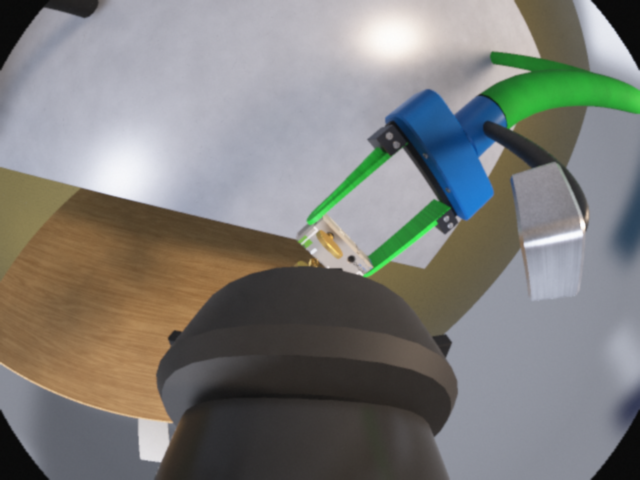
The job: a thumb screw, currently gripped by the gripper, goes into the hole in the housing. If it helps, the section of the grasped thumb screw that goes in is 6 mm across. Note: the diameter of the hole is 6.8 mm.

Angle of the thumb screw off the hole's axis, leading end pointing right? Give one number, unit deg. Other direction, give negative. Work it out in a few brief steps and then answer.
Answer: Leading end at x=314, y=261
10 mm back along its center line: x=313, y=267
If it were straight, that would be at x=314, y=269
The difference has a component of 0.3 px left
At about 1.54 px/mm, that's 0.3 / 1.54 = 0.2 mm
Its tail end leans asin(0.2 / 10) = 1° that way, so its leading end points right
So: 1

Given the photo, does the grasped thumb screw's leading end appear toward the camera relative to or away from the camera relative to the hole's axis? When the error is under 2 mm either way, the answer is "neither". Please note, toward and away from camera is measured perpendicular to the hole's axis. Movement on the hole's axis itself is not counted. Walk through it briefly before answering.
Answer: Leading end at x=314, y=261, hole at x=351, y=259
Gap along the axis ≈ 26.4 mm
Pushed straight in, it lands at x=314, y=245
Its miss has a component of 19.4 px toward the camera
Scale that way ≈ 1.1 px/mm
Offset = 19.4 / 1.1 = 17.6 mm
So: Toward

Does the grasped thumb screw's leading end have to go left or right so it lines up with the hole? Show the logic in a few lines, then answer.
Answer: Leading end at x=314, y=261, hole at x=351, y=259
Gap along the axis ≈ 26.4 mm
Pushed straight in, it lands at x=314, y=245
Its miss has a component of 34.6 px left
Scale that way ≈ 1.24 px/mm
Offset = 34.6 / 1.24 = 27.9 mm
So: Right

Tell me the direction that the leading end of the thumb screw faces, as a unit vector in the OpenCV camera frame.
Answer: [0.02, -0.29, 0.96]
